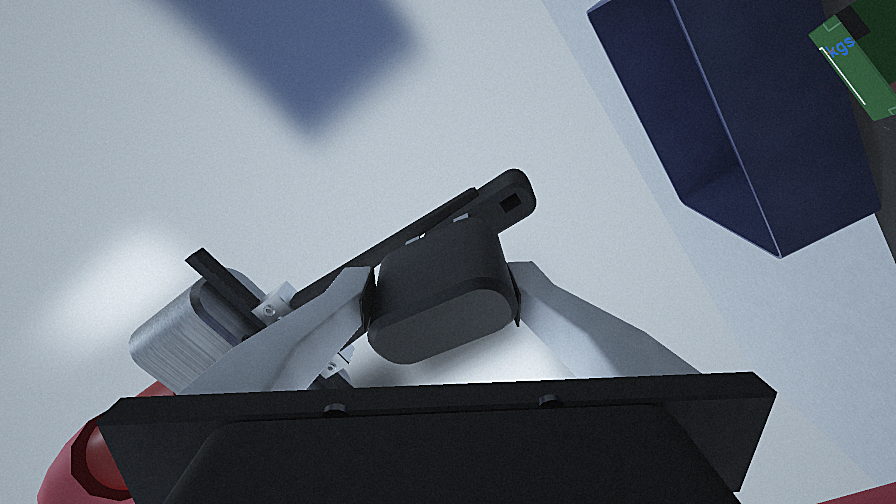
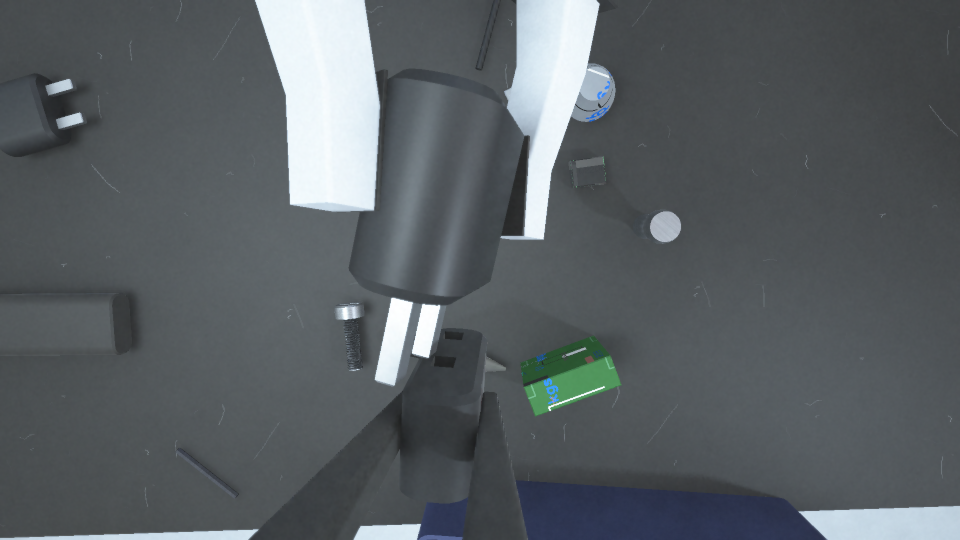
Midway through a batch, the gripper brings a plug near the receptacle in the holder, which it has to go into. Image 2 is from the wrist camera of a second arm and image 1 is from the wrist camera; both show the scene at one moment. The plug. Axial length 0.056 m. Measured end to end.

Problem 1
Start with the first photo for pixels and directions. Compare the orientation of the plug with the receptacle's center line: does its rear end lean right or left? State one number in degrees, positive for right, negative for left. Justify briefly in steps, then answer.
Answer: Tip at [438, 230]
50 mm back along its center line: [441, 315]
If it were straight, that would be at [419, 301]
The difference has a component of 22.9 px right
At about 3.39 px/mm, that's 22.9 / 3.39 = 6.8 mm
Its rear end leans asin(6.8 / 50) = 8° that way, so its tip points left
So: 8
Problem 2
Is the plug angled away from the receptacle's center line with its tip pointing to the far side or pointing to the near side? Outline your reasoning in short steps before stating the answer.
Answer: If it were straight, the plug would be seen about 25° from end-on
It's seen about 30° from end-on
Its rear end leans 30 - 25 = 5° to the far side, so its tip points to the near side
So: near side
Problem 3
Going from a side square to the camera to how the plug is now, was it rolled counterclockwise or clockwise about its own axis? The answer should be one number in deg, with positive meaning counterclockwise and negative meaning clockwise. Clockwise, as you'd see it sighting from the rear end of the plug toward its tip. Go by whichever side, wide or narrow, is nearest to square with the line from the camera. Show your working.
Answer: Across its tip, its midline runs from [408, 244] to [469, 216]
Square to the camera, that would run from [403, 231] to [472, 229]
So it's rolled about 27° counterclockwise
So: 27
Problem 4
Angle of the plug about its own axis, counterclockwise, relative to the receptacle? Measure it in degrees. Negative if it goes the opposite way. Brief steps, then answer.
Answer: Across its tip, its midline runs from [408, 244] to [469, 216]
Matched to the receptacle, that would run from [411, 248] to [466, 212]
So it's rolled about 9° clockwise
So: -9
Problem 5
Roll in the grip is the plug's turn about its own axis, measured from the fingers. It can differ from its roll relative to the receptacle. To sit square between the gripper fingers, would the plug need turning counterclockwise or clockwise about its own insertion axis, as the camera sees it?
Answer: Clockwise
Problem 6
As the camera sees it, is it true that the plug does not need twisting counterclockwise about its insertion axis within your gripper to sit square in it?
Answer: Yes
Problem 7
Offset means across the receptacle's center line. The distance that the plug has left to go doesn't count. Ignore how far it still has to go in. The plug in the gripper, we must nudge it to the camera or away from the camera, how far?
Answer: To the camera, 8.1 mm.
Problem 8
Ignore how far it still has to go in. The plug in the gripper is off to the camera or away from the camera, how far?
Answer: Away from the camera, 8.1 mm.
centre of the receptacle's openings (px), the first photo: [486, 217]
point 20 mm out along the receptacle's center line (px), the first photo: [487, 239]
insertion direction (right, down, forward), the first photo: [0.09, -0.46, 0.88]
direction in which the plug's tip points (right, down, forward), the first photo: [-0.04, -0.55, 0.83]
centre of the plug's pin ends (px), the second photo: [408, 366]
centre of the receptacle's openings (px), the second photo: [448, 347]
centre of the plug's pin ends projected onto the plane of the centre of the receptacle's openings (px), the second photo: [408, 371]
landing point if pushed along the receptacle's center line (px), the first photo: [438, 229]
